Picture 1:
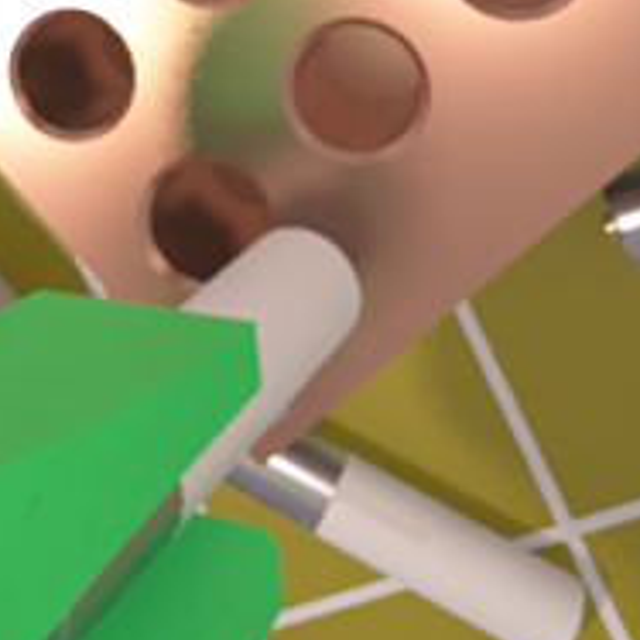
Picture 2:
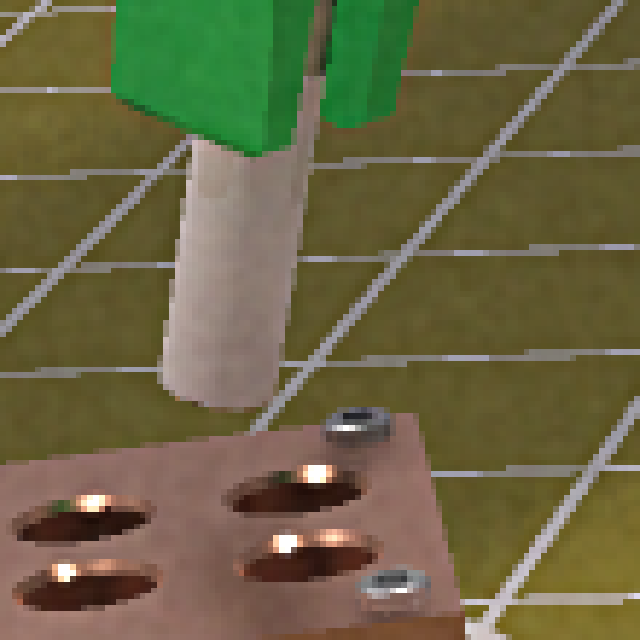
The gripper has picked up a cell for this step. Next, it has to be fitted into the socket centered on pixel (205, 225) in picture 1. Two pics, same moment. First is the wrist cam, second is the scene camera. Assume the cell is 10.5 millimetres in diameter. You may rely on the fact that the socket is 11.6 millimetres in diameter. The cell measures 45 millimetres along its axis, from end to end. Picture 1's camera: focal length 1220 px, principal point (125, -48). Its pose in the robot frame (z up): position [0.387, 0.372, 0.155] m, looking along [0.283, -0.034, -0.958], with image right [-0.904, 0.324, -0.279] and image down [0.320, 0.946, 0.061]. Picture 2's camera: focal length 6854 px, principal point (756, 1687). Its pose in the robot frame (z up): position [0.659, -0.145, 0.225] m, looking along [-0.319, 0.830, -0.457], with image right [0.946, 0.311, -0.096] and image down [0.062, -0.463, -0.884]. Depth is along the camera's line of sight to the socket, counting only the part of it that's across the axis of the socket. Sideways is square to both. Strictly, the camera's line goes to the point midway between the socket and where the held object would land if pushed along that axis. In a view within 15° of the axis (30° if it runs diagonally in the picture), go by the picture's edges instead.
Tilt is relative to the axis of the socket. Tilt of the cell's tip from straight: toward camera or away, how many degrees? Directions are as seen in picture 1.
Toward, 13°

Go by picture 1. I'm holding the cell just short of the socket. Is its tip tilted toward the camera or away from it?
Toward the camera.

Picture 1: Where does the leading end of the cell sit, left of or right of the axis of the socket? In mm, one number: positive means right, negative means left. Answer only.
10.0

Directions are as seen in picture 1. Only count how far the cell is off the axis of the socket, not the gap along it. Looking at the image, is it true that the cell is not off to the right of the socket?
No

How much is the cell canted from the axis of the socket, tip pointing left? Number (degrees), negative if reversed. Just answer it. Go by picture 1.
-10

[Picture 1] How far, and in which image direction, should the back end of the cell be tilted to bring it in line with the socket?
10° to the right
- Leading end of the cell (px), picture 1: (303, 285)
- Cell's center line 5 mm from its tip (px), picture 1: (279, 309)
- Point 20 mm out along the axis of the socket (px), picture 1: (150, 296)
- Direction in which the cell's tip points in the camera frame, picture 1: [0.52, -0.16, 0.84]
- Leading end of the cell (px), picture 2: (216, 389)
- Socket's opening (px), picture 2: (296, 491)
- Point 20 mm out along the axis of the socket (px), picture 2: (267, 270)
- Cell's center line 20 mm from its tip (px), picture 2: (248, 176)
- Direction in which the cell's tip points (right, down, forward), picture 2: [-0.18, 0.84, 0.52]
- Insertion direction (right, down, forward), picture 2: [0.10, 0.88, 0.46]
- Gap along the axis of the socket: 7.6 mm
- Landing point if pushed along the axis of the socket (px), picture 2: (227, 471)
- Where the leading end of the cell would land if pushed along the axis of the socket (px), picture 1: (315, 259)
